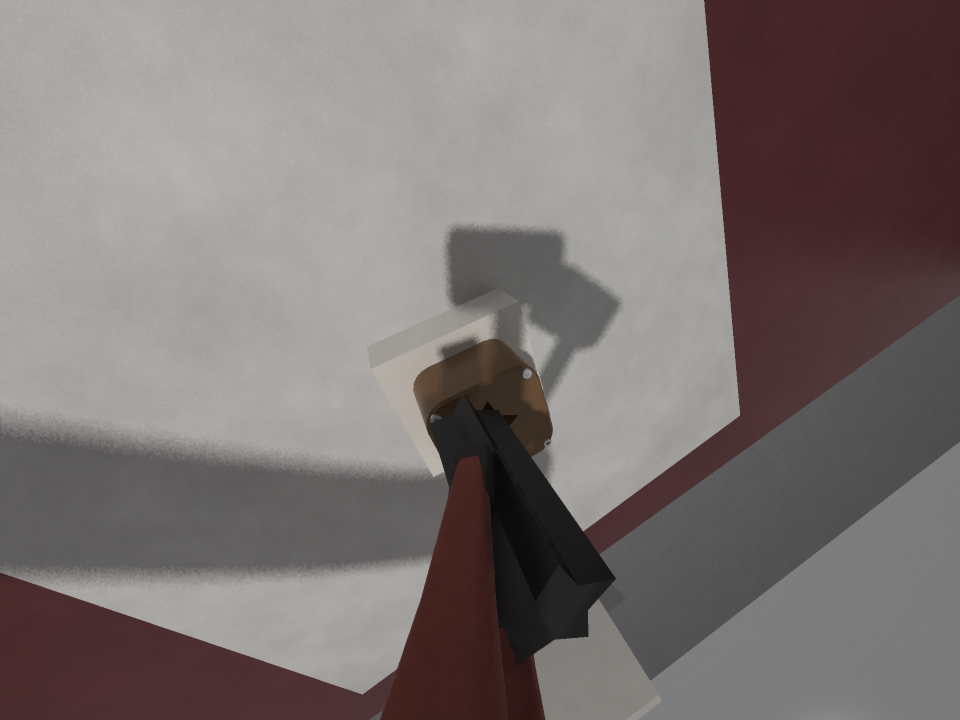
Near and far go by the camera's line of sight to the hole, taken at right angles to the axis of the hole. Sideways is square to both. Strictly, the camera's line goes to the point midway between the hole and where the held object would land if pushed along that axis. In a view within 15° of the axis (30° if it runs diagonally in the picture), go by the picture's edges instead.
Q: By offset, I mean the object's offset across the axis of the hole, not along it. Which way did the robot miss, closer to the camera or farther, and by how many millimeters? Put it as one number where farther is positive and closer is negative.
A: -17 mm
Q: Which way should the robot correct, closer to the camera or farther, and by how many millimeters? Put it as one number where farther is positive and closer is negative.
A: +17 mm
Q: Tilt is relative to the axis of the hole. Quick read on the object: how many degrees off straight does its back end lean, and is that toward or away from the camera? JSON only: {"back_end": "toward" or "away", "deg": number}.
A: {"back_end": "toward", "deg": 5}
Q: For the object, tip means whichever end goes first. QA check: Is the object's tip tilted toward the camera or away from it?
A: The tip is tilted 5° away from the camera.
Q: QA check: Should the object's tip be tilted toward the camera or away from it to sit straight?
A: The tip should be tilted 5° toward the camera.
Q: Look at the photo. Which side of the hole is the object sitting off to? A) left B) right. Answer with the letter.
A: A
